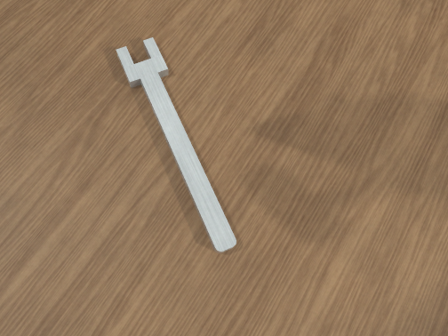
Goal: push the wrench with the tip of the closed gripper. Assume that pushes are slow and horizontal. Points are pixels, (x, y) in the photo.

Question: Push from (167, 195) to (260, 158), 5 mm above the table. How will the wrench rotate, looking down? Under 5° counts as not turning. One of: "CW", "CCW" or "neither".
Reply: CCW
